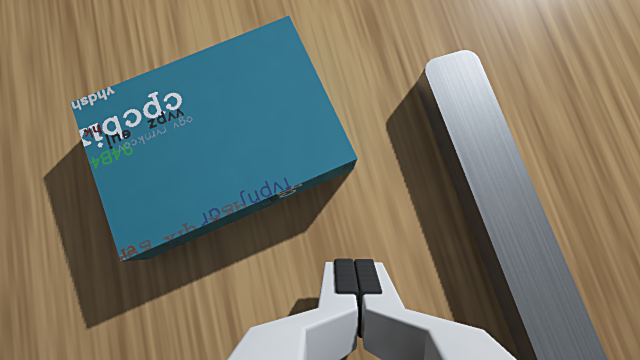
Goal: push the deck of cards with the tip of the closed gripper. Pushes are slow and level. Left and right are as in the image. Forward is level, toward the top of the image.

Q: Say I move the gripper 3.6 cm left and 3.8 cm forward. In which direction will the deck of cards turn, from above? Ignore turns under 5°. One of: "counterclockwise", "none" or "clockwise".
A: none

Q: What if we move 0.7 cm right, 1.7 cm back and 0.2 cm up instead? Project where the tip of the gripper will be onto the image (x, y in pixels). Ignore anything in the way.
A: [377, 334]
